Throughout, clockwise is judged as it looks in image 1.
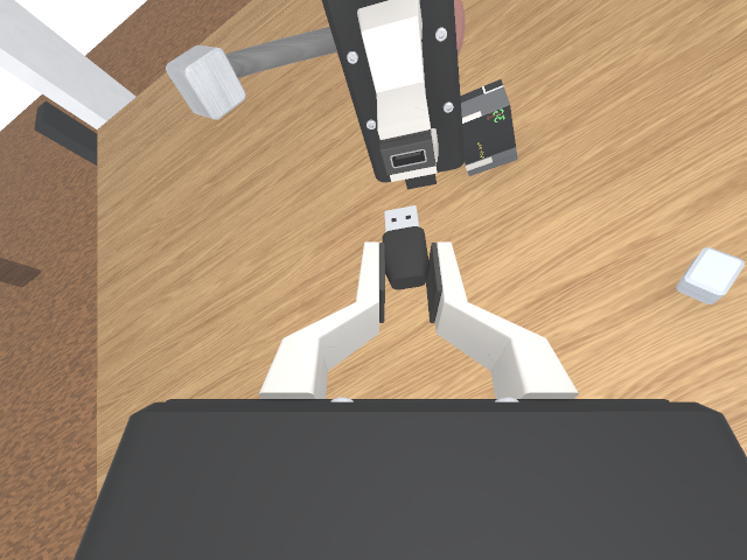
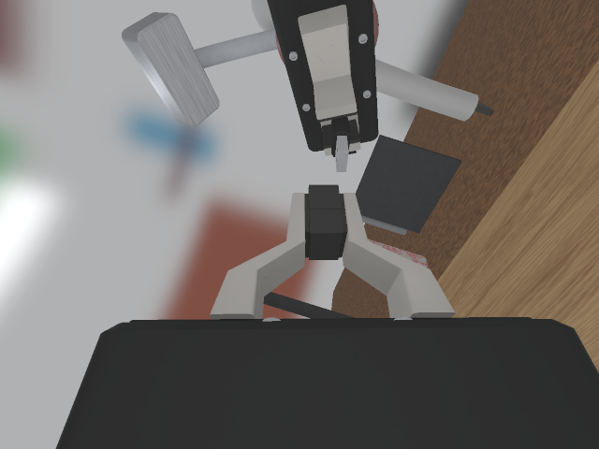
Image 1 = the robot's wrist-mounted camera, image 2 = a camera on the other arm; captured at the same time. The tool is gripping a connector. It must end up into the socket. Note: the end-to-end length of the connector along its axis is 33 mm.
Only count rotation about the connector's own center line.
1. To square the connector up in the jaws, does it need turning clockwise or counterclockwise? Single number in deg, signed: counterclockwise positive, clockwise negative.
-13
